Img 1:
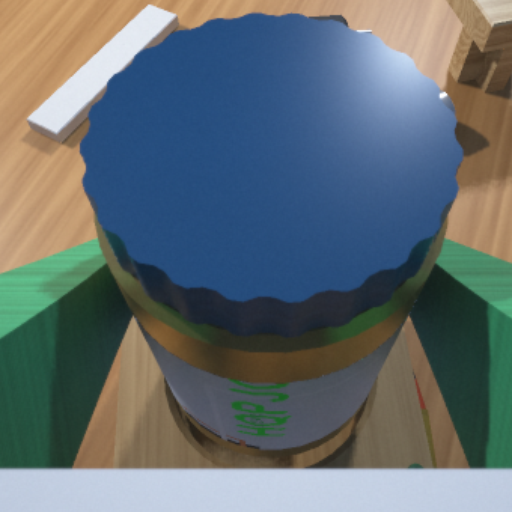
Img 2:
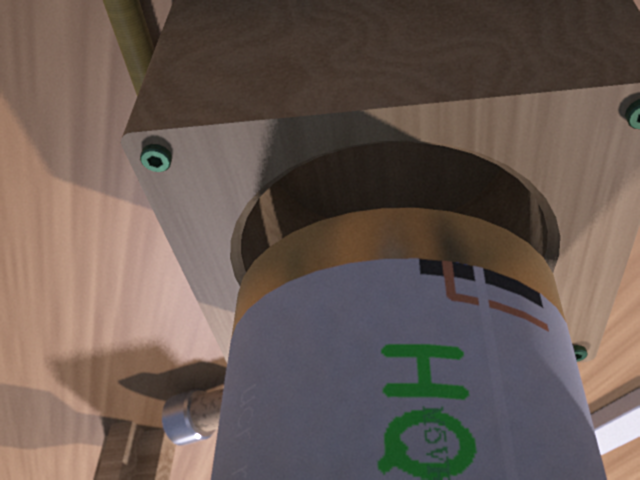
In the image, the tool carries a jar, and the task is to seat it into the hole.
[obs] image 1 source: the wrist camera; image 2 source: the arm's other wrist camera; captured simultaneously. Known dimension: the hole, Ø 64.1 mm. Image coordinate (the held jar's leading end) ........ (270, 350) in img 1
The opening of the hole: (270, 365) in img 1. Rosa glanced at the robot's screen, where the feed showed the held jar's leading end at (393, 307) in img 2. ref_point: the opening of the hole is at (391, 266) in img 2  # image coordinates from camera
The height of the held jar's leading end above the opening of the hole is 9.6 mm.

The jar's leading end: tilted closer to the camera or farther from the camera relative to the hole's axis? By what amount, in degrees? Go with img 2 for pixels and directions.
1° closer
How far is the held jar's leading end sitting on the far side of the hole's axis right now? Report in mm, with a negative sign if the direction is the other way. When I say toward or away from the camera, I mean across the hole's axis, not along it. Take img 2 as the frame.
1.4
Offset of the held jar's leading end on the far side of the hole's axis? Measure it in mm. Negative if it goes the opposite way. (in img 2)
1.4
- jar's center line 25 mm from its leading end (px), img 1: (270, 317)
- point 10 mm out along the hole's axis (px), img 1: (270, 354)
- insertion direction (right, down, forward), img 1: [0.00, 0.51, 0.86]
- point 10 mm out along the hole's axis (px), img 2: (393, 305)
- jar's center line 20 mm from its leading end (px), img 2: (398, 398)
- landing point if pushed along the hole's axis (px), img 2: (391, 270)
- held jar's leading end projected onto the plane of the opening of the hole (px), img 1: (270, 360)
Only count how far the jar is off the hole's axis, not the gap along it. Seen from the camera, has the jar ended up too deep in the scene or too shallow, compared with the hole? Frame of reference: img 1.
Too deep
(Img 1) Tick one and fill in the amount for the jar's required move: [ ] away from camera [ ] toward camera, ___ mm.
Toward camera, 1.4 mm
